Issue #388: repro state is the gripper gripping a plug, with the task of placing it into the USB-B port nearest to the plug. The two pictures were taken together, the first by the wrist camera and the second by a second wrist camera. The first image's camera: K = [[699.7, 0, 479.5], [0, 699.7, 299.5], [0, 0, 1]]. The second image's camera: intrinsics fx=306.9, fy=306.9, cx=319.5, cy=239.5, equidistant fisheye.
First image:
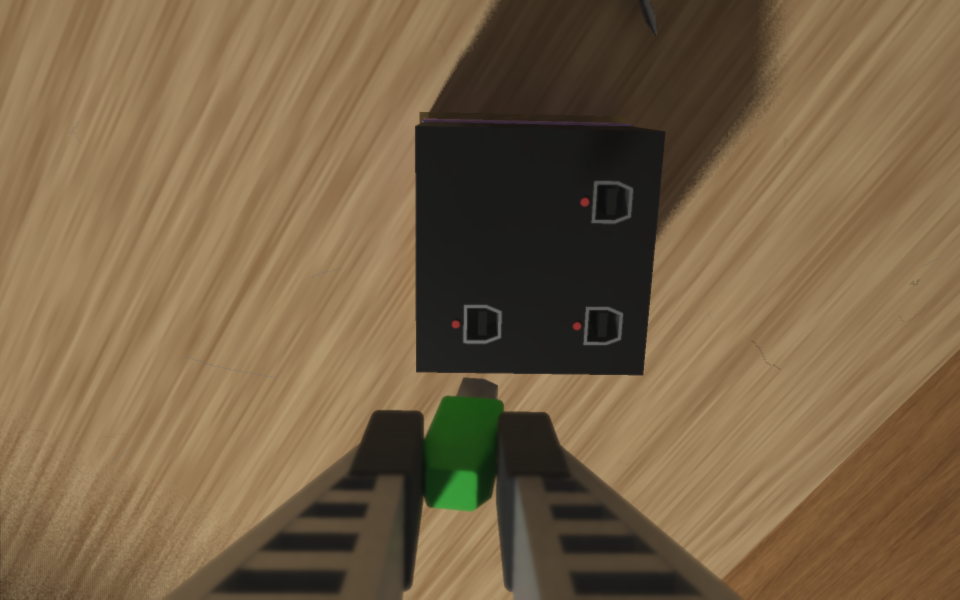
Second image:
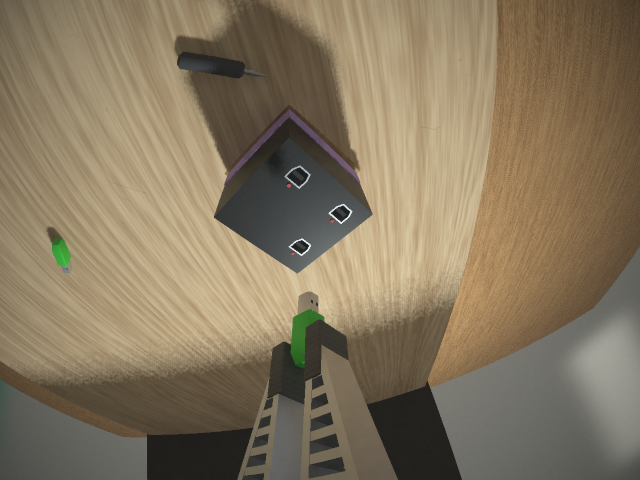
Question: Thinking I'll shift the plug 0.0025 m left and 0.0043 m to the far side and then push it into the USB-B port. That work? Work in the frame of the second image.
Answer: No. That move goes the wrong way. Swing the plug's back end 6 deg right and 6 deg to the near side, pivoting on its leading end. Shift the plug 0.0025 m left and 0.0043 m to the near side. Then guide it straight in.
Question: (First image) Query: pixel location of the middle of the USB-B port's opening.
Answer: [482, 324]
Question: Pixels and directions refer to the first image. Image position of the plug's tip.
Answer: [480, 395]
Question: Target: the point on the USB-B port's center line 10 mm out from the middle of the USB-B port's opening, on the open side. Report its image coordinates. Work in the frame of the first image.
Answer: [483, 337]
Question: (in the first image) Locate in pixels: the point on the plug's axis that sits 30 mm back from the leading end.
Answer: [457, 468]
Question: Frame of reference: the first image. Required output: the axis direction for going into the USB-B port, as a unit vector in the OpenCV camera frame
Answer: [-0.02, -0.27, 0.96]
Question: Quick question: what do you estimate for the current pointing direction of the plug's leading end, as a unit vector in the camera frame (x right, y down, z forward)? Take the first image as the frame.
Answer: [0.13, -0.28, 0.95]
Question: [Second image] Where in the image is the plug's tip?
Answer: [309, 296]
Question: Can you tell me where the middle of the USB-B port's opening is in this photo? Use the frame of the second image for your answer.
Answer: [300, 246]
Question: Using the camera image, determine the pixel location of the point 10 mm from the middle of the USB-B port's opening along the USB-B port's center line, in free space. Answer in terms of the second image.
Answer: [301, 258]
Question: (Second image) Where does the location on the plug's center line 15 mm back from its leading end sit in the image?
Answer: [308, 322]
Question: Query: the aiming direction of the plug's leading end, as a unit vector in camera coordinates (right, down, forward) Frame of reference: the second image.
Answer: [0.01, -0.70, 0.71]
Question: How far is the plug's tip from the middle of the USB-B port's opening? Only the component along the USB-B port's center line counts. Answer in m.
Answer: 0.0336 m
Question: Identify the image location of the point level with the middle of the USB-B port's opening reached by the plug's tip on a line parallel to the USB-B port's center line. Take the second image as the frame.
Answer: [305, 252]
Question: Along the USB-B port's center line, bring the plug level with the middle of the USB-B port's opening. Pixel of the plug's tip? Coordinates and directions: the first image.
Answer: [477, 342]
